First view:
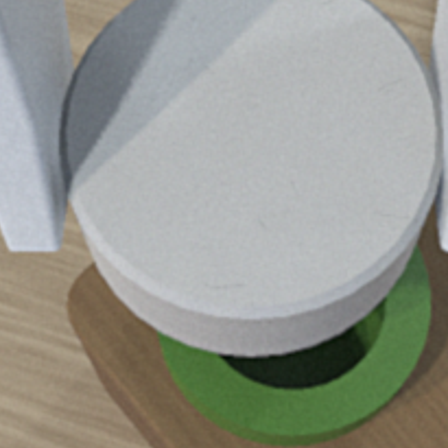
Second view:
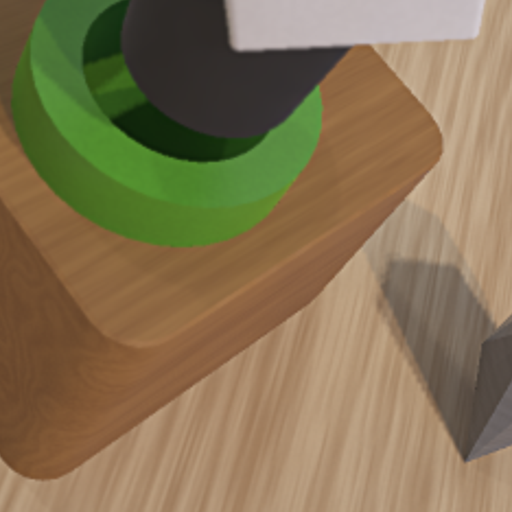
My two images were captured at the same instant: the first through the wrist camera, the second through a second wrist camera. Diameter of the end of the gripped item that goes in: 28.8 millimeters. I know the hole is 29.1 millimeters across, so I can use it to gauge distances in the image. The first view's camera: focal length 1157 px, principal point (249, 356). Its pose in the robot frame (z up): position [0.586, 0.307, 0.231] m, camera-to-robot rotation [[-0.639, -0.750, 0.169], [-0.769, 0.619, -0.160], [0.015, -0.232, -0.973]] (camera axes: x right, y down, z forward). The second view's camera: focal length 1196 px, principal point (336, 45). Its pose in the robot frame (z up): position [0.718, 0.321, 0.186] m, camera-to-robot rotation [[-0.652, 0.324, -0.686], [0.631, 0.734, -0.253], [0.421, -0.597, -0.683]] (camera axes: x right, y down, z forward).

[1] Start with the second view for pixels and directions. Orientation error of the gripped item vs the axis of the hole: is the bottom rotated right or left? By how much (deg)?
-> 0 degrees
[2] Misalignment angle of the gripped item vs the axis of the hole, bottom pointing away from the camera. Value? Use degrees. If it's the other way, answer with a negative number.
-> +1
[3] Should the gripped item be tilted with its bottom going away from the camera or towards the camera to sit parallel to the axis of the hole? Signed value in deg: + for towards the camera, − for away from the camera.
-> +1
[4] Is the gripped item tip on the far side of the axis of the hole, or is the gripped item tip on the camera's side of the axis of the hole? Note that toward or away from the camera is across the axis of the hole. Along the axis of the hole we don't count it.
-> camera's side
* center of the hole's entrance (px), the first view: (292, 297)
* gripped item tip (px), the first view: (251, 272)
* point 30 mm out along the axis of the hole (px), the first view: (304, 232)
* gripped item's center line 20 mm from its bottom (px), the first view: (251, 222)
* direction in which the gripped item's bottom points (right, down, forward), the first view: [0.00, 0.25, 0.97]
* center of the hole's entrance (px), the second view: (183, 74)
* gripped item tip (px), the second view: (215, 56)
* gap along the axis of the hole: 0.013 m
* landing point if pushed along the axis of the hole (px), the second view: (182, 111)
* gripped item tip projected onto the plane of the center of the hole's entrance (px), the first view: (249, 297)
